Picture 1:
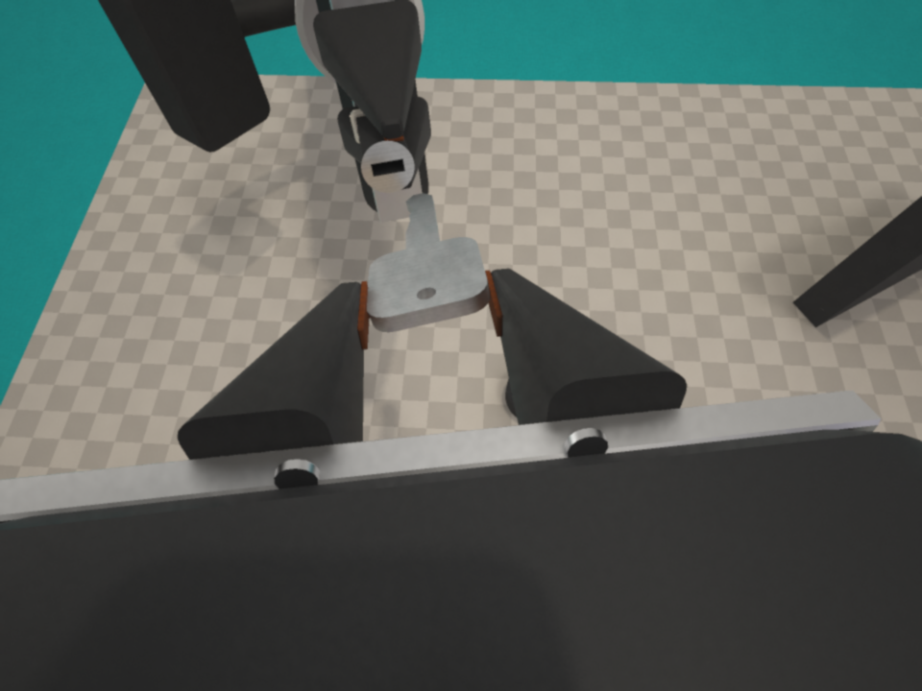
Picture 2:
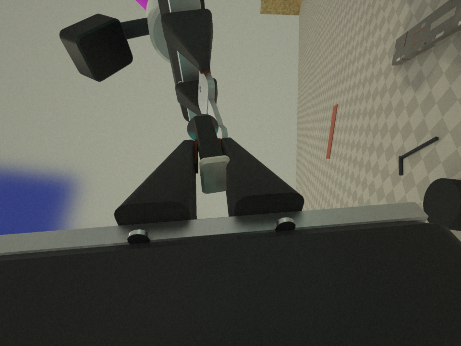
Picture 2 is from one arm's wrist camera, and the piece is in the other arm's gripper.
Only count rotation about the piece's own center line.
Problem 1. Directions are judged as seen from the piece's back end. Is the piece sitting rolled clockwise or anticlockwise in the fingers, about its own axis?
anticlockwise
